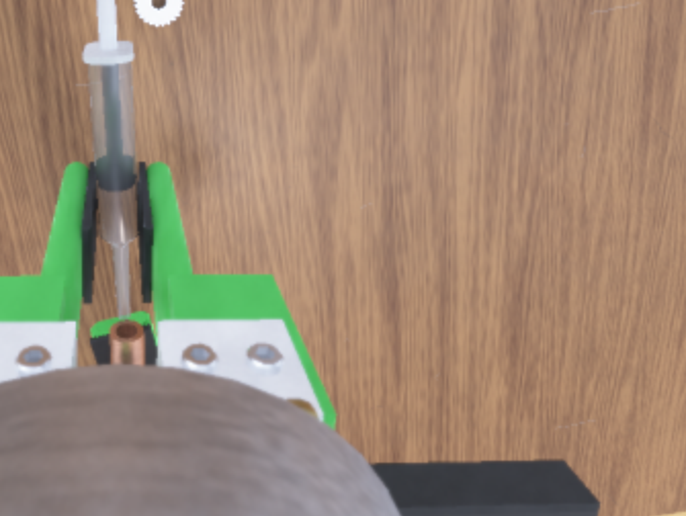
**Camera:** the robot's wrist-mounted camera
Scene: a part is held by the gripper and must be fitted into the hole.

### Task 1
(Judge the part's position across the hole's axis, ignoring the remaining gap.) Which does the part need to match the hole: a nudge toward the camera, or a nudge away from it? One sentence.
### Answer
It needs a nudge toward the camera.
